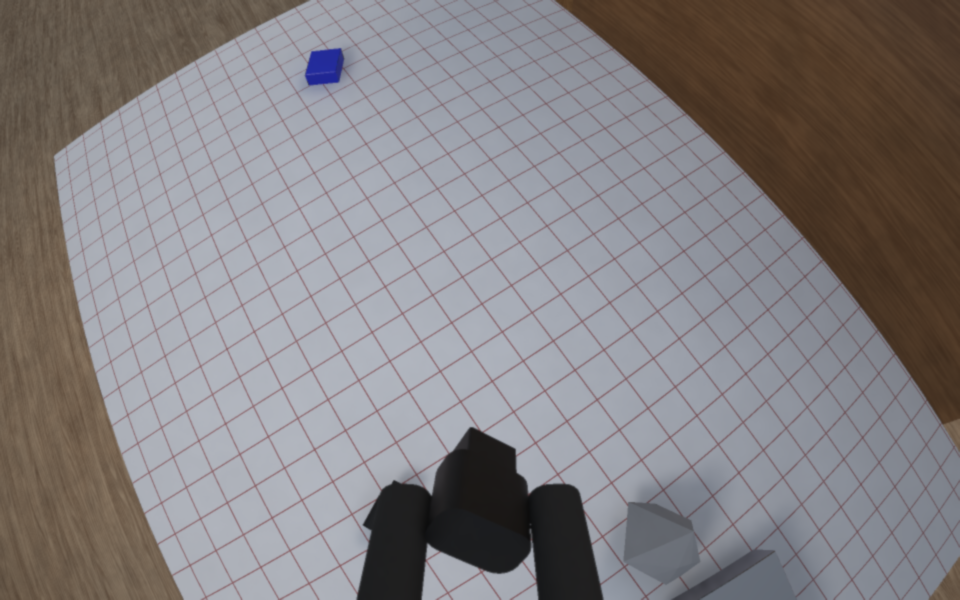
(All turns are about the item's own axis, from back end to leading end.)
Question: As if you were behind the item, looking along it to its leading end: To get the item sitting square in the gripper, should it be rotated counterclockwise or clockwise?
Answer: Counterclockwise
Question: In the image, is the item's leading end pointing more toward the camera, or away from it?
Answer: Away
